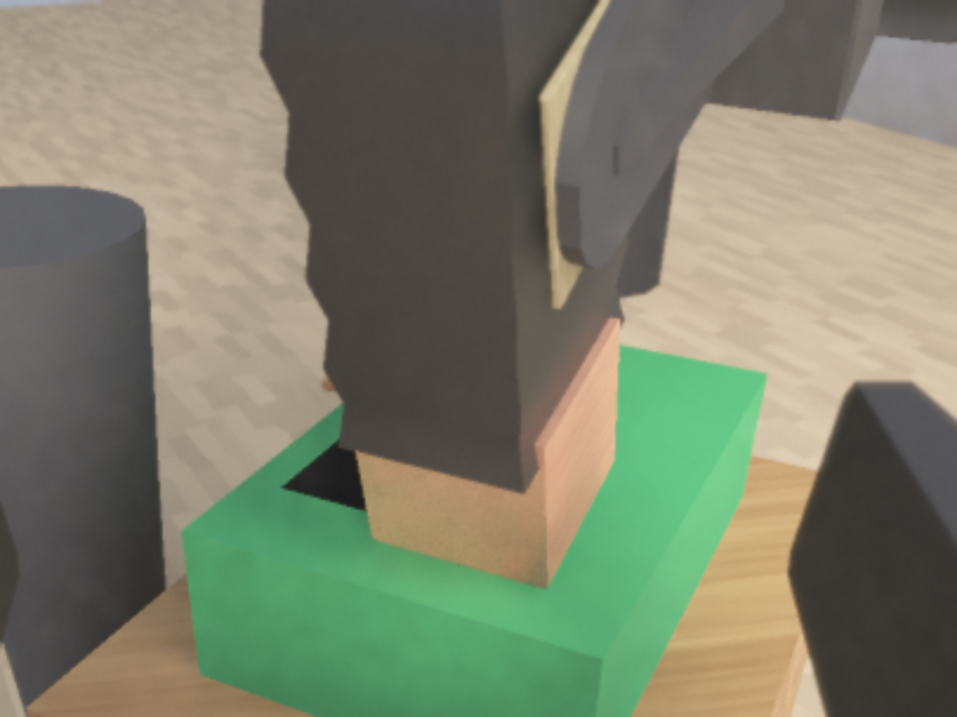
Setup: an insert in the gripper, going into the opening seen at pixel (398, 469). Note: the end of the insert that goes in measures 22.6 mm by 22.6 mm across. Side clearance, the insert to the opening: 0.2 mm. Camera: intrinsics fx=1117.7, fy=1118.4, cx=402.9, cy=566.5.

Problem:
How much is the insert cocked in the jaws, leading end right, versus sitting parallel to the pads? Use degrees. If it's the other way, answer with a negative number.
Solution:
1
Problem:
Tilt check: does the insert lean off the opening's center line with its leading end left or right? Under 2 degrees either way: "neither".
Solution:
Right
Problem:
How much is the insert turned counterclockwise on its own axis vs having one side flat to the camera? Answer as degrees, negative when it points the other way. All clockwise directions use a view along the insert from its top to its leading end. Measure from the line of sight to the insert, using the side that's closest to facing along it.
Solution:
-26
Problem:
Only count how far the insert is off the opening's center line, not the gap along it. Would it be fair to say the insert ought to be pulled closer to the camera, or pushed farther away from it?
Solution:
pushed
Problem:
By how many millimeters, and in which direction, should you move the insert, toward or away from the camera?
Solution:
13 mm away from the camera
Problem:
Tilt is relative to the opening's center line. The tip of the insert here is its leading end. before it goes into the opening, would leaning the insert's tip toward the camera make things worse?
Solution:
no
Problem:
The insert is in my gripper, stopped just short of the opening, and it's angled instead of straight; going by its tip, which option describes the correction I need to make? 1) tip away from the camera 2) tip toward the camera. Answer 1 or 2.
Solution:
2
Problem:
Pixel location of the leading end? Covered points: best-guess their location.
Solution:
[495, 504]
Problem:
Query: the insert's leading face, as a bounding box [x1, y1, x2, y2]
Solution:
[379, 431, 608, 589]
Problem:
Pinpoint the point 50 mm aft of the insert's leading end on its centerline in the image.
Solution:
[469, 113]
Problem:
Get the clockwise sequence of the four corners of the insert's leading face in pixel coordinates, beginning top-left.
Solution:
[452, 431], [608, 468], [545, 589], [379, 541]
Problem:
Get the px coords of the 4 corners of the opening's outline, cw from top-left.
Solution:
[280, 488], [364, 417], [510, 452], [438, 531]
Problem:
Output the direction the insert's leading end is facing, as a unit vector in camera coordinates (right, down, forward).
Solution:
[0.11, 0.67, 0.73]
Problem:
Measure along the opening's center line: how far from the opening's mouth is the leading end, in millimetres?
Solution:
3 mm
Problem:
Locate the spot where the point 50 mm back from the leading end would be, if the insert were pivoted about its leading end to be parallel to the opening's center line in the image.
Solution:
[522, 69]
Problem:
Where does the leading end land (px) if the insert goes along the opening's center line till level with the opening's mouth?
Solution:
[494, 524]
